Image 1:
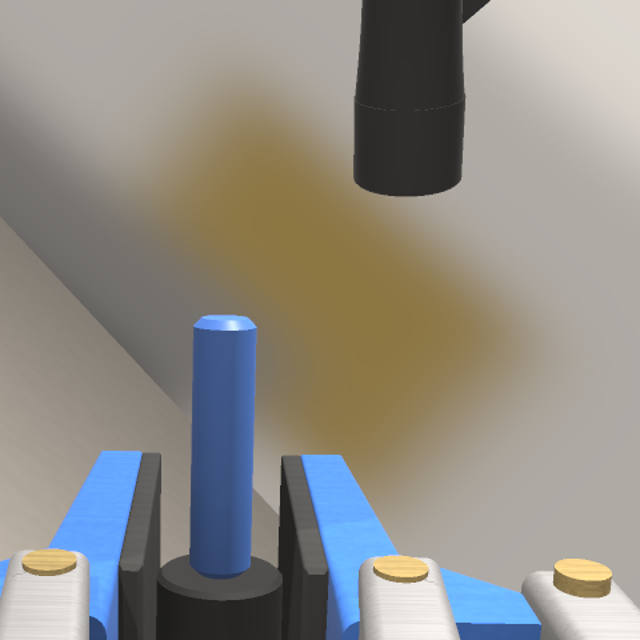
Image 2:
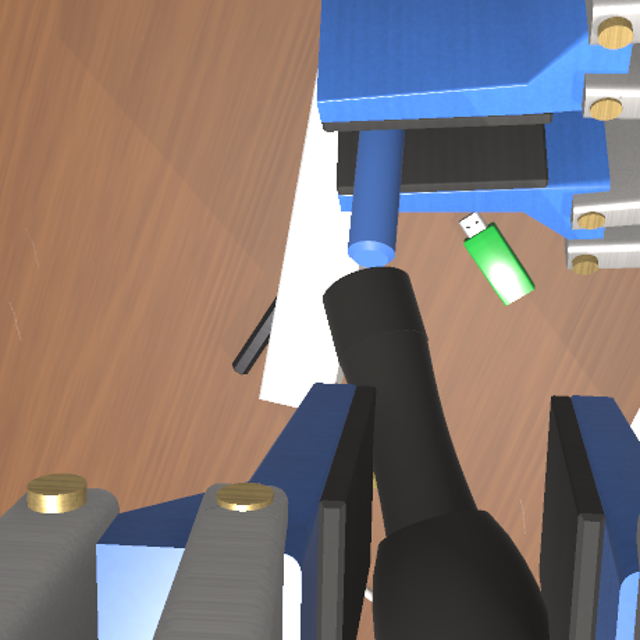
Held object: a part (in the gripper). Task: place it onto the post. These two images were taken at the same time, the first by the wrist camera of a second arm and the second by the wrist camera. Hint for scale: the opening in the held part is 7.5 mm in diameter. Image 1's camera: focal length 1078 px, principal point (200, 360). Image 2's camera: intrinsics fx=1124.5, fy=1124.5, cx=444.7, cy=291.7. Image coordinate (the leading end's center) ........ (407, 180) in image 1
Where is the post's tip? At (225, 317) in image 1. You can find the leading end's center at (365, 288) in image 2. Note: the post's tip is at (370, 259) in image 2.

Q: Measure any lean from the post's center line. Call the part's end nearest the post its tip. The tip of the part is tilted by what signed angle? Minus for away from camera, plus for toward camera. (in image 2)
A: +2°
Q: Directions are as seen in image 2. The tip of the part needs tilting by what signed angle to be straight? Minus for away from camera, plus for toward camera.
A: -2°
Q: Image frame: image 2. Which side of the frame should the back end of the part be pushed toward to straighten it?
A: Left
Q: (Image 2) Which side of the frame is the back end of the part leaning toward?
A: Right
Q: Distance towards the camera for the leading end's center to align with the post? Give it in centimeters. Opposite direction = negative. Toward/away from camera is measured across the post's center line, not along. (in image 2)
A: -1.9
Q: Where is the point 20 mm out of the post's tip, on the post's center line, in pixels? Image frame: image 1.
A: (228, 133)
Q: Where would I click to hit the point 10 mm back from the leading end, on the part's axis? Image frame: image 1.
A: (409, 85)
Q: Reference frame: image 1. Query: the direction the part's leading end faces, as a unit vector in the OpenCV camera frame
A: [0.06, 0.88, 0.46]
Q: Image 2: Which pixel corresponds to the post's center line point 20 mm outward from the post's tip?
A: (359, 384)
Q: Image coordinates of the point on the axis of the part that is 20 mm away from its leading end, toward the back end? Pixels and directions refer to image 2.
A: (407, 435)
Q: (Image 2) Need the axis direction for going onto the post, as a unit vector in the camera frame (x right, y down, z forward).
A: [0.05, -0.87, 0.48]
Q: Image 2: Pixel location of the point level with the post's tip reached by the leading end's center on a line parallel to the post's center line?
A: (375, 185)
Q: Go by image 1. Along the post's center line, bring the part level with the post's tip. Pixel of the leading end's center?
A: (400, 323)
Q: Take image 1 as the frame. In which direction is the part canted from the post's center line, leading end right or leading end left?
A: right
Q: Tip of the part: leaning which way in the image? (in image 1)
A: Right
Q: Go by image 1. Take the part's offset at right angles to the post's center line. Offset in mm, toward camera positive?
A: 1 mm
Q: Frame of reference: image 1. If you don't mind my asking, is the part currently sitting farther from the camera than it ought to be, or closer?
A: closer
